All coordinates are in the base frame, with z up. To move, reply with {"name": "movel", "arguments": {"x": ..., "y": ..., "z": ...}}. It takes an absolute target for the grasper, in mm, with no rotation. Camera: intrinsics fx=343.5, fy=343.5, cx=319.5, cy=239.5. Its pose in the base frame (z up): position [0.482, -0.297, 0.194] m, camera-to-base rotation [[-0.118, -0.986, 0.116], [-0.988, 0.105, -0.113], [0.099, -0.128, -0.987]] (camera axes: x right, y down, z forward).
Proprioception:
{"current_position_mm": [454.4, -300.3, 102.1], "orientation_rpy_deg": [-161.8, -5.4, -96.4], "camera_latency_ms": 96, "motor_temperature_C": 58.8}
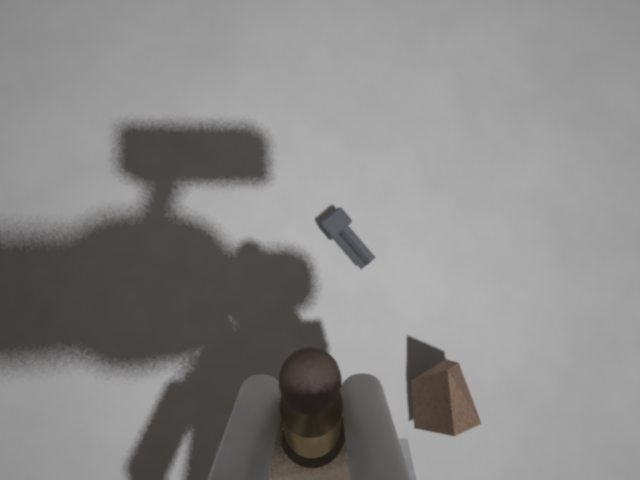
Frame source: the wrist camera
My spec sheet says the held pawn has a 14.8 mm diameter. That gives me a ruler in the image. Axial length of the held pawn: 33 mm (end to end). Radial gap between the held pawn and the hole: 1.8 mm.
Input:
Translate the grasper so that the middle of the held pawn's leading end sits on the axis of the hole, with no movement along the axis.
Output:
{"name": "movel", "arguments": {"x": 455.2, "y": -300.5, "z": 101.4}}
